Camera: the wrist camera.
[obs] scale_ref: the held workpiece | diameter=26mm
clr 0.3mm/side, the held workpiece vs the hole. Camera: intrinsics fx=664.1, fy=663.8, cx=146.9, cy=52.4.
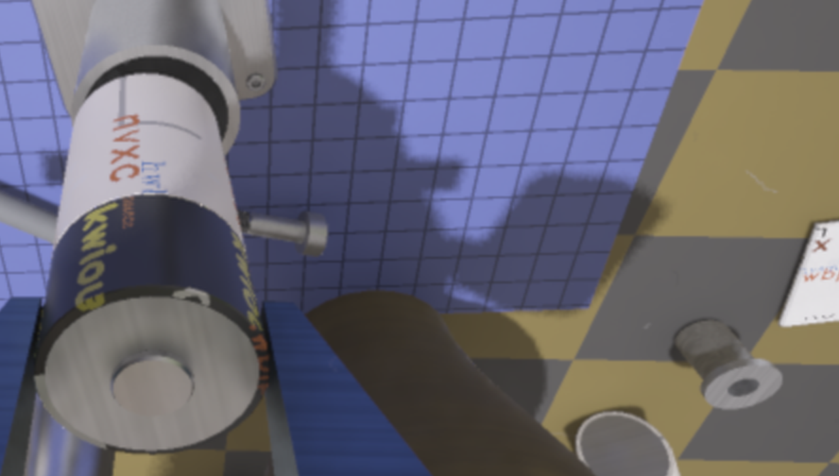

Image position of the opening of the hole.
(155, 119)
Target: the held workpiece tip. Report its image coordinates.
(145, 138)
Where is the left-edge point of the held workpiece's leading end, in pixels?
(72, 138)
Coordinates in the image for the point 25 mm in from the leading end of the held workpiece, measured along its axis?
(148, 229)
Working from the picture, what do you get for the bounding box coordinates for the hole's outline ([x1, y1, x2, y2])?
[82, 55, 228, 176]
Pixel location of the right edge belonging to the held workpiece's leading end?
(217, 139)
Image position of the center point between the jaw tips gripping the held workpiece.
(151, 315)
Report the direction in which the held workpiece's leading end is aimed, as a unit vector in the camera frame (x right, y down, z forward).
[-0.02, -0.41, 0.91]
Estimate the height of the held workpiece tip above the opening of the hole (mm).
3.3 mm
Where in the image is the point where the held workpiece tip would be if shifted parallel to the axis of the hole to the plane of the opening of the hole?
(145, 127)
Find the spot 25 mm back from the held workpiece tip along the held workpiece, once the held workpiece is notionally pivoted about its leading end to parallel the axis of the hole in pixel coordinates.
(141, 242)
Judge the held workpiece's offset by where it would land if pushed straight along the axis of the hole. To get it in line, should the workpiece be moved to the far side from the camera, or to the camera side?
To the camera side, 2.0 mm.
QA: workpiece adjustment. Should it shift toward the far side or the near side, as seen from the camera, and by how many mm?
Near side, 2.0 mm
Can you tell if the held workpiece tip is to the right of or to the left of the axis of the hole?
Left
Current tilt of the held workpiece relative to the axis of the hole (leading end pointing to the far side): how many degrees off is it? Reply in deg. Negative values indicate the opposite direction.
+5
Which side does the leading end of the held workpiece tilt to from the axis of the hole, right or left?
Left
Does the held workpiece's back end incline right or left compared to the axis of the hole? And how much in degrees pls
Right, 2 degrees
